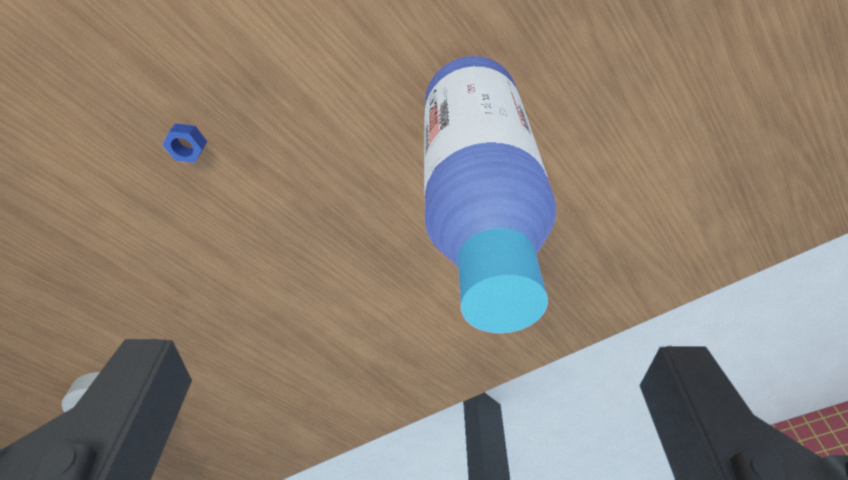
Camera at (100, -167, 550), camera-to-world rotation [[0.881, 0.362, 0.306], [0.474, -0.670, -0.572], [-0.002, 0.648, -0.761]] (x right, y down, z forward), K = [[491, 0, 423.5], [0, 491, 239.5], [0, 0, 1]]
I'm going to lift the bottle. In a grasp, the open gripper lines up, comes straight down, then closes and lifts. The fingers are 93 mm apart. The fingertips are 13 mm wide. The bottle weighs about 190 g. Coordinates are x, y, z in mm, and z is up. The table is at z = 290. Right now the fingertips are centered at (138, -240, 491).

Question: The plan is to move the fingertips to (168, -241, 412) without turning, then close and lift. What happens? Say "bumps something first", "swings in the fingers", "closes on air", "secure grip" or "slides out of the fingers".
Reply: slides out of the fingers
